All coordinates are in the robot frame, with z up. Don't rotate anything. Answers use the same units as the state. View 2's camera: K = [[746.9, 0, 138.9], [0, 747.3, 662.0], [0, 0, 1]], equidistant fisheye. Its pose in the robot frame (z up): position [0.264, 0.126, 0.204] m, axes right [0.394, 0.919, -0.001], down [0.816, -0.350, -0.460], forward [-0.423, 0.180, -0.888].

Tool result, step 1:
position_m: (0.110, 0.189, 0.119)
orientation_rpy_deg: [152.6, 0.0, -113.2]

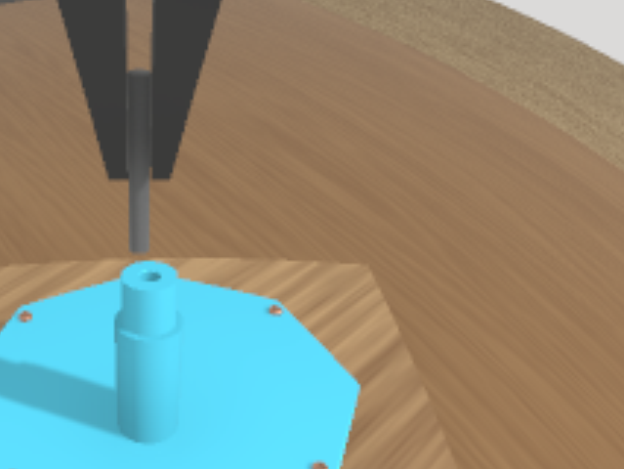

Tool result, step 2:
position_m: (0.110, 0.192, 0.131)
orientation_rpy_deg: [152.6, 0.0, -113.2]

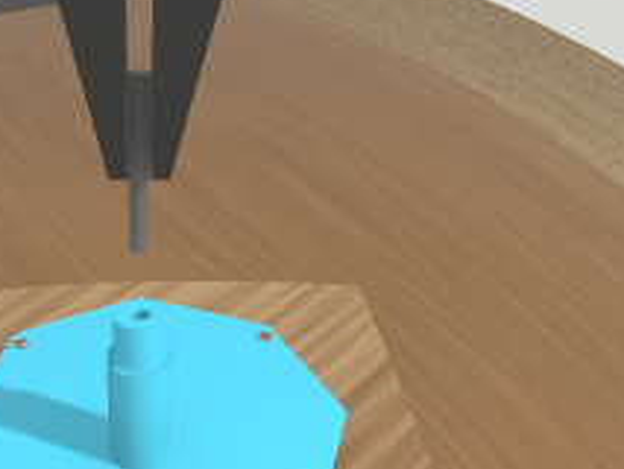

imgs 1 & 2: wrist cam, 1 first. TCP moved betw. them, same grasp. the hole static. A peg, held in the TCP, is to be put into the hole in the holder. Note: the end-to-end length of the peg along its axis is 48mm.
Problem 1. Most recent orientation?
[152.6, 0.0, -113.2]
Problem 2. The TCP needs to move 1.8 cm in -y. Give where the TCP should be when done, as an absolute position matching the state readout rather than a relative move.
(0.110, 0.174, 0.131)
